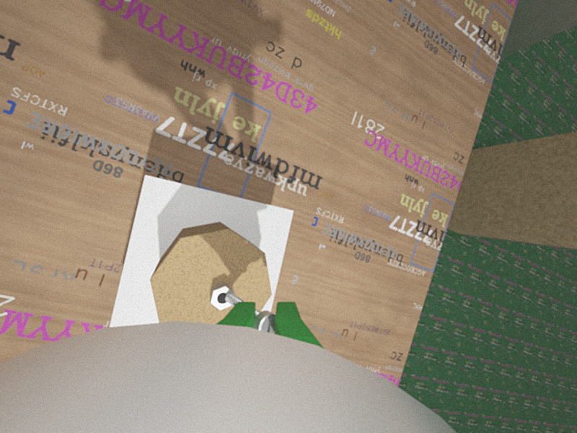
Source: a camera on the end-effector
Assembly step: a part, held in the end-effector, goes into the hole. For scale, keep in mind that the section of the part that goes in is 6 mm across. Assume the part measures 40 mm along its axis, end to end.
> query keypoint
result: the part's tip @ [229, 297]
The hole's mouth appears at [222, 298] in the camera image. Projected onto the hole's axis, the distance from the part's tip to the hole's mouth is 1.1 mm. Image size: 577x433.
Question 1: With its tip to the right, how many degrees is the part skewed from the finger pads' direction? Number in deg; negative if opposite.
-40

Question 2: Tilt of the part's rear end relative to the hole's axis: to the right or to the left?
Right

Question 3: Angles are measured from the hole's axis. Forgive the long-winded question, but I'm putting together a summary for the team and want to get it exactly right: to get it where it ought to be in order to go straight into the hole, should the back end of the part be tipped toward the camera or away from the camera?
Toward

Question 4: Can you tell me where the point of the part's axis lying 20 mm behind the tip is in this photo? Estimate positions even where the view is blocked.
[247, 310]

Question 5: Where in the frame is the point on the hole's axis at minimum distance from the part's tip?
[223, 298]

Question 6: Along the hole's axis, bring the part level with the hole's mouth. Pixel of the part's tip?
[229, 296]

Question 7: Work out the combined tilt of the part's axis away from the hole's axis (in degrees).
21
